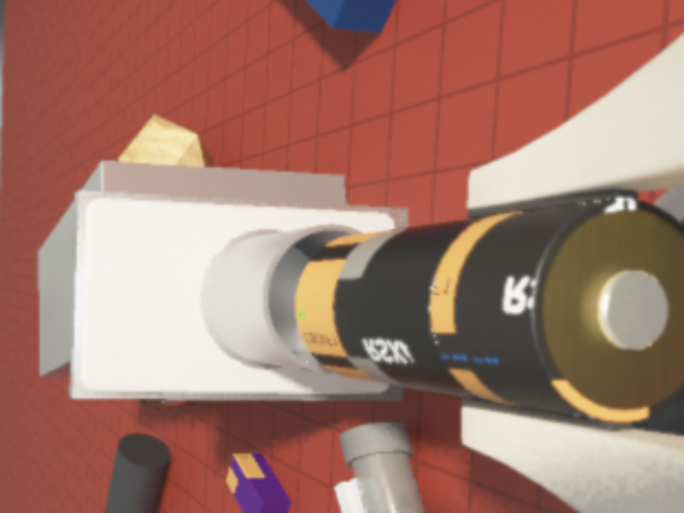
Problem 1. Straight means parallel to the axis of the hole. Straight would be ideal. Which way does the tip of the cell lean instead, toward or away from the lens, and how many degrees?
Toward the lens, 2°

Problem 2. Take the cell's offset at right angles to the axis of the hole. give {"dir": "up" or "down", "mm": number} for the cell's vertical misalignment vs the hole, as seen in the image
{"dir": "down", "mm": 1.9}

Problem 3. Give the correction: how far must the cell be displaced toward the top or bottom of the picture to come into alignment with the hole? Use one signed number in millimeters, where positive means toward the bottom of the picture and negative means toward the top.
-1.9 mm

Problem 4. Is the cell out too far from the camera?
No
